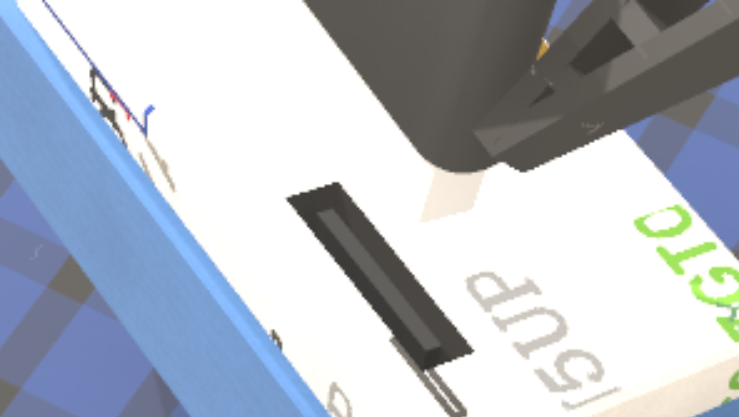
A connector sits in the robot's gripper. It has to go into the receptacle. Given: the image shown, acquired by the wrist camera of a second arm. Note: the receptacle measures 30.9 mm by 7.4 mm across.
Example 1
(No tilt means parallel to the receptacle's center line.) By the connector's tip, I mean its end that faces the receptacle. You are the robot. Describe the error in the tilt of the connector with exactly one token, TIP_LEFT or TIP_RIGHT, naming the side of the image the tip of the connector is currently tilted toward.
TIP_LEFT

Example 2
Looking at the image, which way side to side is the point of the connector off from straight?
Left

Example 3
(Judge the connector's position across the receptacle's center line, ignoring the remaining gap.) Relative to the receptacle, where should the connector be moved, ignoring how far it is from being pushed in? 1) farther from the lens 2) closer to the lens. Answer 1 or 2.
2

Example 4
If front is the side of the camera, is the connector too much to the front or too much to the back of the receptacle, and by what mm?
Too much to the back, 4.1 mm.

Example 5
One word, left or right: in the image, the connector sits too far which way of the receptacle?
left
